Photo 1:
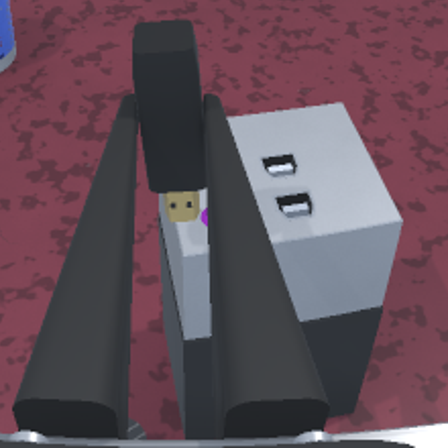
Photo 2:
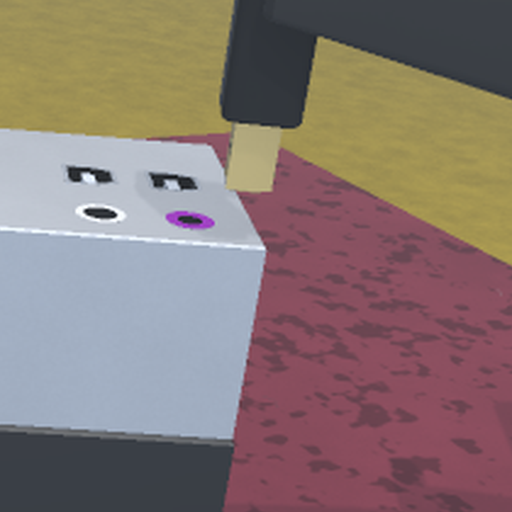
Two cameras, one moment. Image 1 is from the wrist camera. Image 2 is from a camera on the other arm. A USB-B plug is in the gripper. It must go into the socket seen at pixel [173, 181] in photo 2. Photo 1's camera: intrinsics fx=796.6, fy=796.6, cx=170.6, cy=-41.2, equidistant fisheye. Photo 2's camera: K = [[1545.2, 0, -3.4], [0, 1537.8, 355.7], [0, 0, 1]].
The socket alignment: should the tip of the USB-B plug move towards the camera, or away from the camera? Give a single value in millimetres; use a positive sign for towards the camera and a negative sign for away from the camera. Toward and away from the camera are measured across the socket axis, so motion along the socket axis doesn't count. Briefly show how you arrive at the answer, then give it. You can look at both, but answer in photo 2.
Photo 2: lower end at (247, 183), socket at (173, 181)
Photo 1: lower end at (182, 211), socket at (295, 205)
Let g be the gap along the axis, d the offset away from photo 2's camera, and s the offset to the right in photo 2
s ≈ 12.4 mm
In photo 2 it looks 1.4 mm out along the axis: 0.95 g + 0.31 d - 0.01 s = 1.4
In photo 1 it looks -25.7 mm across the axis (right is positive): 0.99 d + 0.13 s = -25.7
Solving: g = 10.6 mm, d = -27.6 mm
Final answer: -27.6
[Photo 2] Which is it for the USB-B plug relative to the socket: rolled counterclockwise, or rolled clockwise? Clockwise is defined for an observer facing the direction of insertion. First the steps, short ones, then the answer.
Across its lower end, its midline runs from (224, 180) to (270, 186)
Matched to the socket, that would run from (225, 181) to (270, 184)
So it's rolled about 8° clockwise
Final answer: Clockwise
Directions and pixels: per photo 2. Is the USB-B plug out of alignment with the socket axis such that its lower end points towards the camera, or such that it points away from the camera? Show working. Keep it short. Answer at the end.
Lower end at (247, 183)
20 mm back along its center line: (267, 63)
If it were straight, that would be at (268, 61)
The difference has a component of 1.9 px towards the camera
At about 1.5 px/mm, that's 1.9 / 1.5 = 1.3 mm
Its rear end leans asin(1.3 / 20) = 4° that way, so its lower end points away from the camera
Final answer: Away
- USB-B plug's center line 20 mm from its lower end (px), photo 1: (175, 147)
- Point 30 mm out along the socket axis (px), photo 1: (304, 114)
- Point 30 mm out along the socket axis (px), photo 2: (198, 17)
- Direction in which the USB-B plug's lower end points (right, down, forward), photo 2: [-0.08, 0.87, 0.48]
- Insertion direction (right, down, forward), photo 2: [-0.09, 0.90, 0.42]
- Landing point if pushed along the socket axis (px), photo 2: (237, 243)
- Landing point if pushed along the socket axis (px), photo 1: (183, 240)
